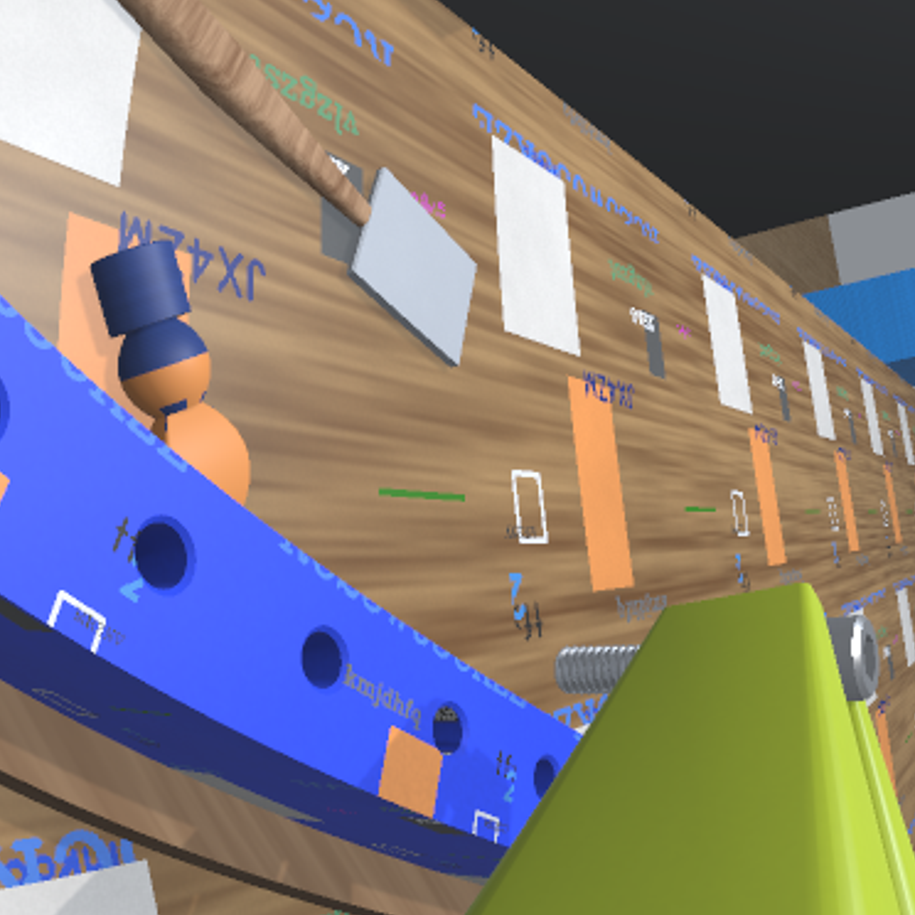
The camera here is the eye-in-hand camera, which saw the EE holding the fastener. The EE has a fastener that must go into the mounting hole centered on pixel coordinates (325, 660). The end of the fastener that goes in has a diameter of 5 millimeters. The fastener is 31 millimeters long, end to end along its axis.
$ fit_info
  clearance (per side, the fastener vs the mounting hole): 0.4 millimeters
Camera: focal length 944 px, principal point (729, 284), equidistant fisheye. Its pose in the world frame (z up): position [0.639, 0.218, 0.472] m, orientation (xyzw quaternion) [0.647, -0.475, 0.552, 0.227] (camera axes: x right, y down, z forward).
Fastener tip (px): (566, 670)
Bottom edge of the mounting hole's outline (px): (327, 688)
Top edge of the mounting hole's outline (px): (324, 631)
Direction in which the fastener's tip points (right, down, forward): [-0.92, 0.19, 0.33]
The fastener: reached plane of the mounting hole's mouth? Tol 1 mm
No
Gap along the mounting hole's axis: 19.7 mm
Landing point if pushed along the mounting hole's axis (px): (414, 676)
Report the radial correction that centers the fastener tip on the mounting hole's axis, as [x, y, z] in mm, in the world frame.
[-0.2, 14.1, 0.0]
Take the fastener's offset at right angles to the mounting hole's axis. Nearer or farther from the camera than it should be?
farther
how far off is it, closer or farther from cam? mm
farther, 14.0 mm
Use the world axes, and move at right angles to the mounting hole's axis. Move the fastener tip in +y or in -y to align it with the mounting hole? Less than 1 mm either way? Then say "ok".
+y
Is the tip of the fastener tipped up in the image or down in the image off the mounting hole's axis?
Up
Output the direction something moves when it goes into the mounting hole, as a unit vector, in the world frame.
[0.00, 0.00, -1.00]
